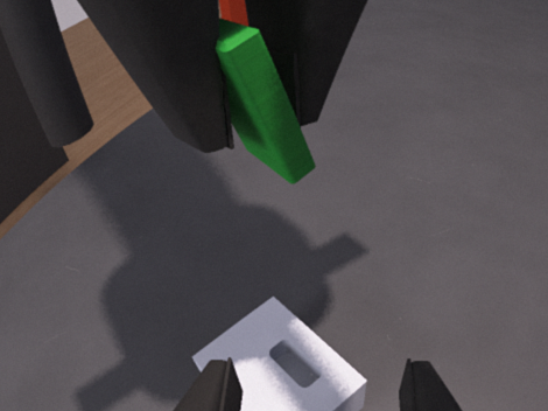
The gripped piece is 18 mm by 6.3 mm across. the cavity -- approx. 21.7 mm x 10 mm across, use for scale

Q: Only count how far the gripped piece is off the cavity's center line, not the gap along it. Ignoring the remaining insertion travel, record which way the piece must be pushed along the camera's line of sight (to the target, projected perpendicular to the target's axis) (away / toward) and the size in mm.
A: Away, 1.5 mm
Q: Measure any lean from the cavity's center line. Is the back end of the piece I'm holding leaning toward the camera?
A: Yes.
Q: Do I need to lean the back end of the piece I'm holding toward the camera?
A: No.
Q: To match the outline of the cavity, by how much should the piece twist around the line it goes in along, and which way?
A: Anticlockwise, 5°.
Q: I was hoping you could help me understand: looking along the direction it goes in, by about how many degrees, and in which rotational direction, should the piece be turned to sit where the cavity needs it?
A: 5° counterclockwise
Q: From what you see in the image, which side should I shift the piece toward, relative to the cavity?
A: The left
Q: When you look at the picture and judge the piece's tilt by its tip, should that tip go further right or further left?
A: The tip should go further left.
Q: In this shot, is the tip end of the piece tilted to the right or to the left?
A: It's tilted to the right.
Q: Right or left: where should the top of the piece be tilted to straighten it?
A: right
